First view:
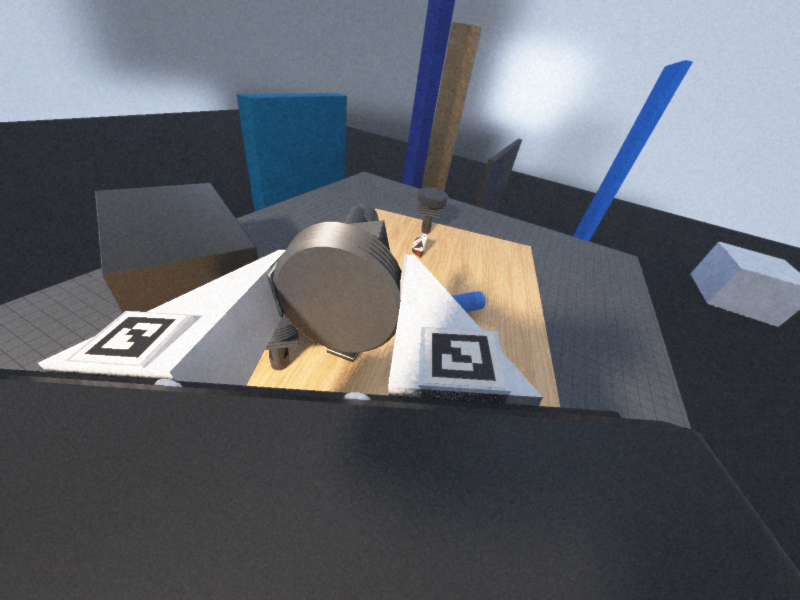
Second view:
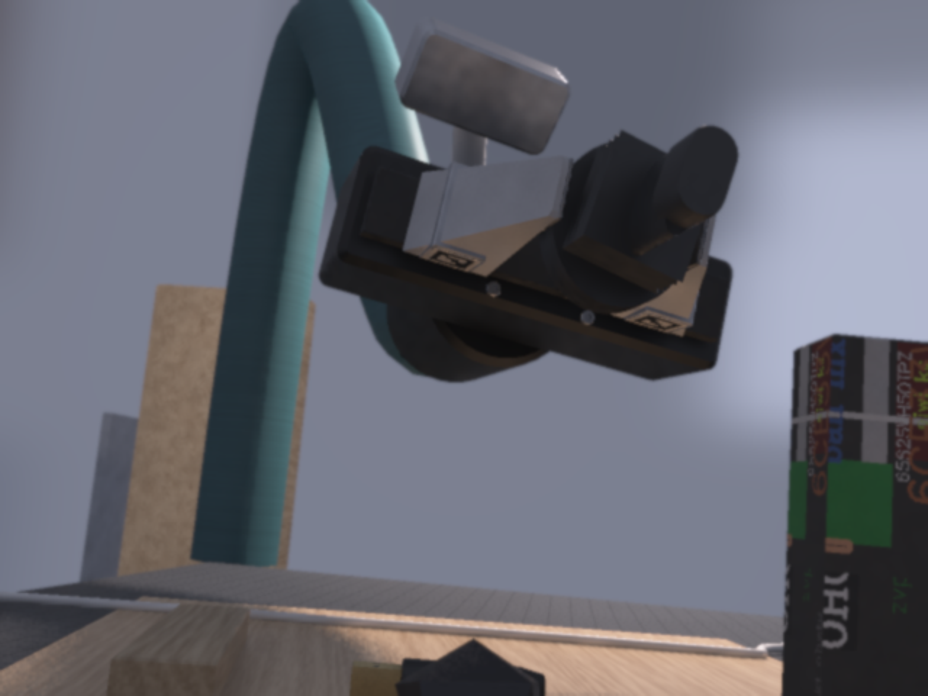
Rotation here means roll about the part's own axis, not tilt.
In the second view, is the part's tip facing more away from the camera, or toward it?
toward
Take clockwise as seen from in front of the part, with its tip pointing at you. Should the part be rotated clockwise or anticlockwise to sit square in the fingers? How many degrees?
anticlockwise, 8.3°
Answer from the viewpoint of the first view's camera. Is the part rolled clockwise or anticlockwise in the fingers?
anticlockwise
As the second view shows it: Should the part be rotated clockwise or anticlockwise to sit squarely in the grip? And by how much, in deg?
anticlockwise, 8.3°
